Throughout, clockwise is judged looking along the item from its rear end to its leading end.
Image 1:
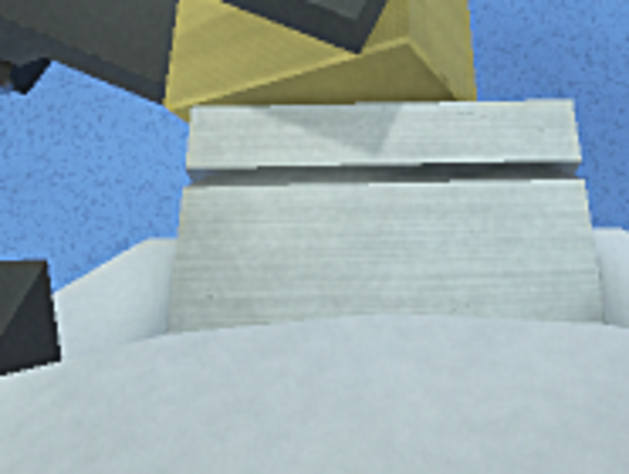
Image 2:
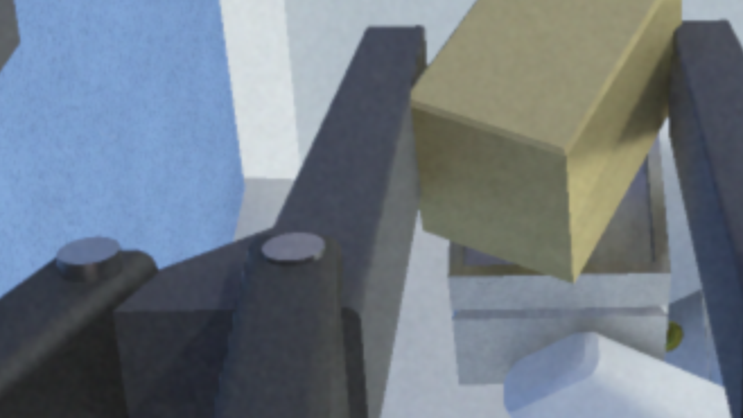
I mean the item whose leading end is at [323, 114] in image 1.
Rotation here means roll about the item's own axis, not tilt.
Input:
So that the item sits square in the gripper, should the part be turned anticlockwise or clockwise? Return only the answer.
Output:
Anticlockwise

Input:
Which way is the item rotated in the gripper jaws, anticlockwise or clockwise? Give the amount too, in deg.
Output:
Clockwise, 26 degrees
